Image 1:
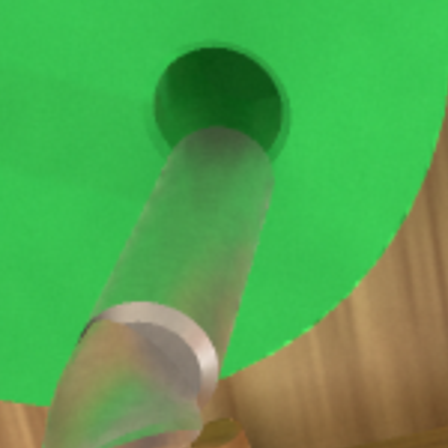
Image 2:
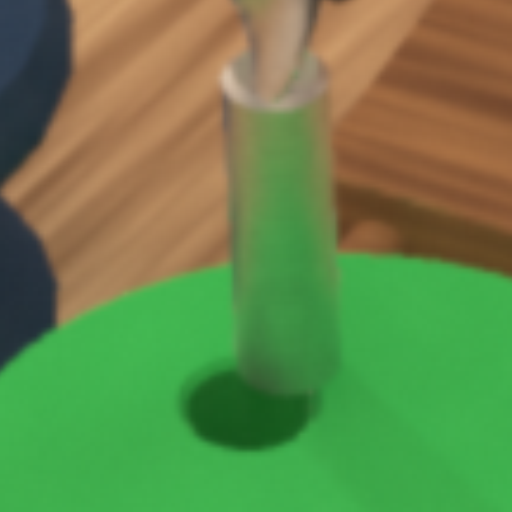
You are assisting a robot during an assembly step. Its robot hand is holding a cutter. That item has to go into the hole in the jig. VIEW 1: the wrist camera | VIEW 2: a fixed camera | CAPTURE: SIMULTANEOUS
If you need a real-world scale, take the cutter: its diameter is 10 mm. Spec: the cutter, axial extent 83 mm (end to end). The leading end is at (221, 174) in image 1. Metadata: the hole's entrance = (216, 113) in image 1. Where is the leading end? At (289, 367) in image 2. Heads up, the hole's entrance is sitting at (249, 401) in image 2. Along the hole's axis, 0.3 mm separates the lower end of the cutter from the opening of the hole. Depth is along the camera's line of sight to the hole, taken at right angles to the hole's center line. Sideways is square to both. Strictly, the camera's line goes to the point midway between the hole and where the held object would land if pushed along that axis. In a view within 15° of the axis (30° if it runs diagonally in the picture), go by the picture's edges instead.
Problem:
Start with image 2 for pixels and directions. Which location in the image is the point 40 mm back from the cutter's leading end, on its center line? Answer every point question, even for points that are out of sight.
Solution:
(274, 45)

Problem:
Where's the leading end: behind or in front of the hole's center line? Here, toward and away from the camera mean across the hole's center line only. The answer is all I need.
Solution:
Behind

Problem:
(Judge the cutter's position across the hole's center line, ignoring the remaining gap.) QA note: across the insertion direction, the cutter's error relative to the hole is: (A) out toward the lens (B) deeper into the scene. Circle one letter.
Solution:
B

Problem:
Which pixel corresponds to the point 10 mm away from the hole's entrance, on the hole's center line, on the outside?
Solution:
(247, 323)

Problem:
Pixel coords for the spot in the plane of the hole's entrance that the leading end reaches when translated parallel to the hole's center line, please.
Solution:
(289, 369)

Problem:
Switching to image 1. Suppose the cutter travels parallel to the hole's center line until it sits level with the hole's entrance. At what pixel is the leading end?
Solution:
(221, 173)

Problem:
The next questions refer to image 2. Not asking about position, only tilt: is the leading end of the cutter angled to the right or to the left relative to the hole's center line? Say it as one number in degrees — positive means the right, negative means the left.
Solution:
2

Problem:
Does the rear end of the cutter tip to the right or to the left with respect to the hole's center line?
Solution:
Left

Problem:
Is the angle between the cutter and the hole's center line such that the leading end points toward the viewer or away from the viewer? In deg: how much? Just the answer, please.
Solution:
0°

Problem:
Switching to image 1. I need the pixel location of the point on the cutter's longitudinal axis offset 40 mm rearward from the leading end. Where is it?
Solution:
(135, 393)

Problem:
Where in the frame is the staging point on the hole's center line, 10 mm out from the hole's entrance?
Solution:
(196, 153)

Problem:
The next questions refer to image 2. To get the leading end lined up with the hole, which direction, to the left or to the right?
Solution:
Left

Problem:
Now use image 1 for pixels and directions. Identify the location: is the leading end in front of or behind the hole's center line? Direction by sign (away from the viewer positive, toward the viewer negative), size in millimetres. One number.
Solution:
5

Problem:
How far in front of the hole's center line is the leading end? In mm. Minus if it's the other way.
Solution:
-5
